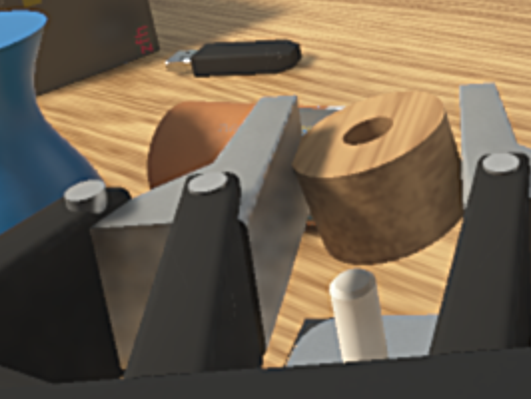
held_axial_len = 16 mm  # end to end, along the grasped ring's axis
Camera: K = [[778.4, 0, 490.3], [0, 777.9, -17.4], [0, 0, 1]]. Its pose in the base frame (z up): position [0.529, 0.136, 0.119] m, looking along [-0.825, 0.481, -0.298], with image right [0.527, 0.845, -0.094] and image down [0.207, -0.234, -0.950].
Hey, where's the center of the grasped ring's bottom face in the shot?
(398, 214)
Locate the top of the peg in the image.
(352, 280)
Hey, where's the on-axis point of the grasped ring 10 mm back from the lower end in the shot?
(379, 163)
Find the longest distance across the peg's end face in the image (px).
37 px
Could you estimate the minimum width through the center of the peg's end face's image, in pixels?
22 px
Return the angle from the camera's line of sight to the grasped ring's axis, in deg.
59 degrees
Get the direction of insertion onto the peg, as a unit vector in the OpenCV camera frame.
[0.09, 0.95, 0.30]
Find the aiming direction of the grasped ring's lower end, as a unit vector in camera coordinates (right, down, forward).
[0.26, 0.92, 0.29]
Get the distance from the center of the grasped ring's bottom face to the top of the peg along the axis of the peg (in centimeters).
1.20 cm
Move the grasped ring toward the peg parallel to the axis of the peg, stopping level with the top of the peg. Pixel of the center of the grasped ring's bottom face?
(407, 274)
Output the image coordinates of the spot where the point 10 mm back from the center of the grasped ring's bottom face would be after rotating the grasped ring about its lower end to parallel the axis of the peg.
(390, 161)
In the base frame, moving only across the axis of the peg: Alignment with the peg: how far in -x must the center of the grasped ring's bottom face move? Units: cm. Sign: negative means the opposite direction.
0.47
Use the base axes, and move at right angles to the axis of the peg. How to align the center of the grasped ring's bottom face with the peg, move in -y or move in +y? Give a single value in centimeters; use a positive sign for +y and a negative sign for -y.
-0.82
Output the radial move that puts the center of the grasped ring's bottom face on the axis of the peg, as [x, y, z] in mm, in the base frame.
[-4.7, -8.2, 0.0]
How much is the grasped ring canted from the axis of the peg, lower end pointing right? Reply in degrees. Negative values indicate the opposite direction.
10
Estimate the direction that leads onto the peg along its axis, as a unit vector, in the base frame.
[0.00, 0.00, -1.00]
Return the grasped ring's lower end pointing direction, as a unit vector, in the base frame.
[0.09, 0.15, -0.99]
